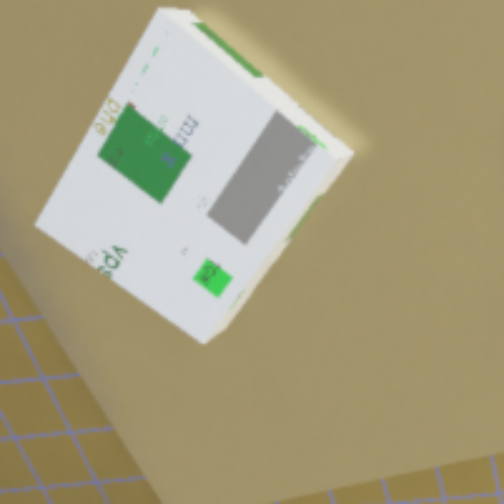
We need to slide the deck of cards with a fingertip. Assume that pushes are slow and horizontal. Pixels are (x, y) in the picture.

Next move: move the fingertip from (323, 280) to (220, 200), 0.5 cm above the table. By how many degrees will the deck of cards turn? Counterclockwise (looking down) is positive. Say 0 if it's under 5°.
0
